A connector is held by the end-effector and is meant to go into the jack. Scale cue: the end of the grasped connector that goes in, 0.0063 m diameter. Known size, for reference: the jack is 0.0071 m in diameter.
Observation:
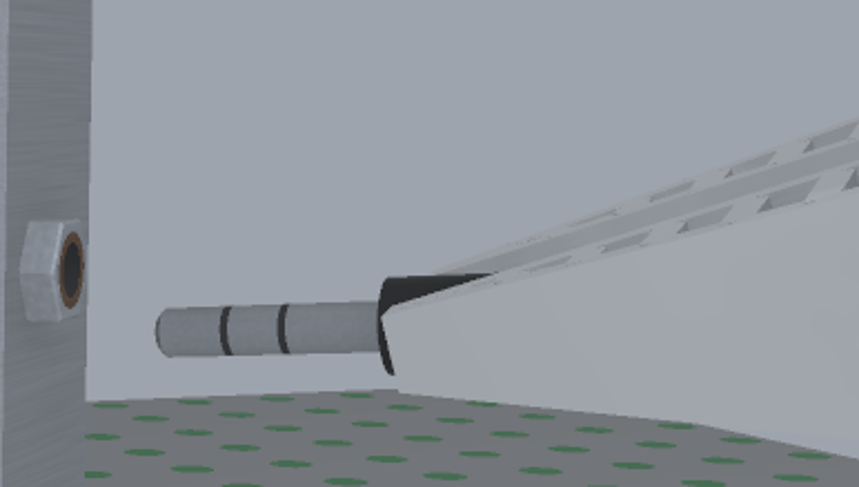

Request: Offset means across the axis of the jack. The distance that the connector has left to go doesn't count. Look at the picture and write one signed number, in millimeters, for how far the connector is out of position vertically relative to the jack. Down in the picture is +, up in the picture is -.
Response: +7.5 mm
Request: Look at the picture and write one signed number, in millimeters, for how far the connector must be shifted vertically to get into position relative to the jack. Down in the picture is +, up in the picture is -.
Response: -7.5 mm
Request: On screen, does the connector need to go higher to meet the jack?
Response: Yes
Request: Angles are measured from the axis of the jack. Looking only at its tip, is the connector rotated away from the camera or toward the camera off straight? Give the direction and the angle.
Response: Away from the camera, 4°
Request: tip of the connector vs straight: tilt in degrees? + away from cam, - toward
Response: +4°
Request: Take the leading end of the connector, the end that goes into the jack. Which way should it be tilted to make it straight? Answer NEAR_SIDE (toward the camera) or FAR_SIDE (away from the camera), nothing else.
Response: NEAR_SIDE
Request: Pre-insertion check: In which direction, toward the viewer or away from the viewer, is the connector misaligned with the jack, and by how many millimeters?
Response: Away from the viewer, 5.3 mm
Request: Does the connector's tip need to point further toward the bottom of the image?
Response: No
